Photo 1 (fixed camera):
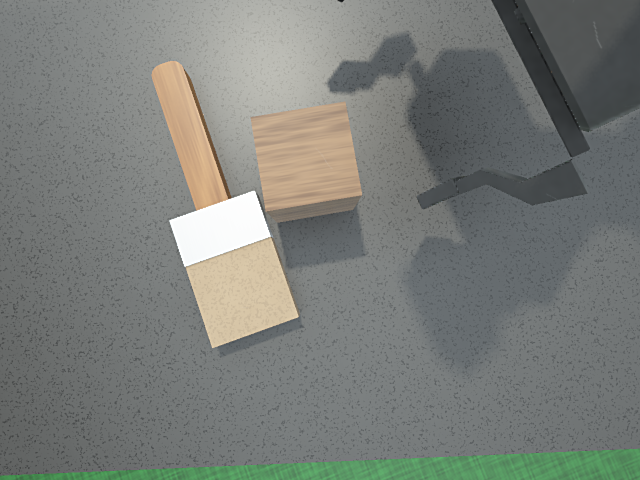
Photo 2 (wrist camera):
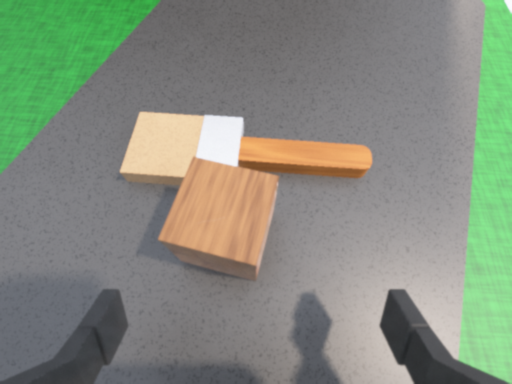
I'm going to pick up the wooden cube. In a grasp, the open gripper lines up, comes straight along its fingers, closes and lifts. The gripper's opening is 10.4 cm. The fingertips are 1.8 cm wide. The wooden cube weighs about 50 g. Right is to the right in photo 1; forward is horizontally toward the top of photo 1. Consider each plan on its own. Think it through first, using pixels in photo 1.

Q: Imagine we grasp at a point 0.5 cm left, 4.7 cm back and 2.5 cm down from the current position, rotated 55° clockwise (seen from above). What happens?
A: Open fingertips: [310, 288] and [408, 120]
Their height above the table: 1.5 cm
Way in: clear.
The fingers overlap it by 0.5 cm from their tips.
They meet a corner or a slope.
That's too steep for friction to hold.
Answer: It slips out as the fingers close.

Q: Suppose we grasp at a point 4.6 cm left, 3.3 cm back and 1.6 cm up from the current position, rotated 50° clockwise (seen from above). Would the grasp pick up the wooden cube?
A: Open fingertips: [217, 264] and [327, 44]
Their height above the table: 5.5 cm
Way in: clear.
Between the pads: nothing. They close 0.6 cm to the side of it.
Answer: No.

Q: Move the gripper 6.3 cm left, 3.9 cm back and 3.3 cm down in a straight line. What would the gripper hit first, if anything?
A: Path of the gripper's tip: [376, 93] to [254, 189]
Height above the table: 4.0 cm to 0.7 cm
After 6.9 cm, the body of the gripper hits the wooden cube at [344, 102].
Answer: The wooden cube
